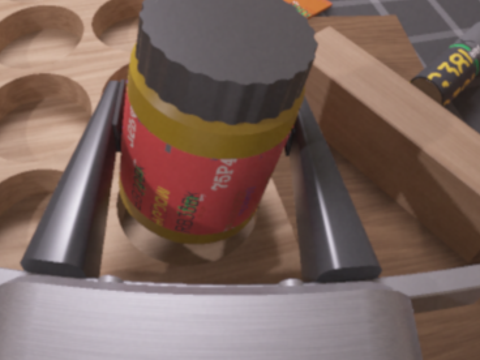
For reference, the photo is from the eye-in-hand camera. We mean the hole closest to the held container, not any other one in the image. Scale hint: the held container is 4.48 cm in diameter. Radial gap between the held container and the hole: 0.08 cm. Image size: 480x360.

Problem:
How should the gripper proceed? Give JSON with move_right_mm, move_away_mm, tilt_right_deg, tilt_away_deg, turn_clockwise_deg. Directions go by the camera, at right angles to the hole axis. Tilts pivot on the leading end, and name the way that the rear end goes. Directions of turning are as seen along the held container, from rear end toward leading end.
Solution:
{"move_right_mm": -0.7, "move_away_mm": -1.1, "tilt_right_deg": -10, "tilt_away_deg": -3, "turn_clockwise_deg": 0}
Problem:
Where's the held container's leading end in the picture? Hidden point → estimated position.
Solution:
(188, 187)
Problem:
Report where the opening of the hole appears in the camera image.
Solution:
(187, 201)
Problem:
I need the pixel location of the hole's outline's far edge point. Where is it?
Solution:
(185, 146)
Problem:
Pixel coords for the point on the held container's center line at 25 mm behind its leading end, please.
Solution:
(202, 135)
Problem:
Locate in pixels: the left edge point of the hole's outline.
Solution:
(116, 202)
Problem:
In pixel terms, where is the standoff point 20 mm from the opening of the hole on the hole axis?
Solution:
(185, 166)
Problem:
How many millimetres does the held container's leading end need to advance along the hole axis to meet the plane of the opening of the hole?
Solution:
7.1 mm
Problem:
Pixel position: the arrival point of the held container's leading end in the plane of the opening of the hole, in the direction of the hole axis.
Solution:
(189, 198)
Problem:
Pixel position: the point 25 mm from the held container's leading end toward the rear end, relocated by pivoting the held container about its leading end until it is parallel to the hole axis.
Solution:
(187, 137)
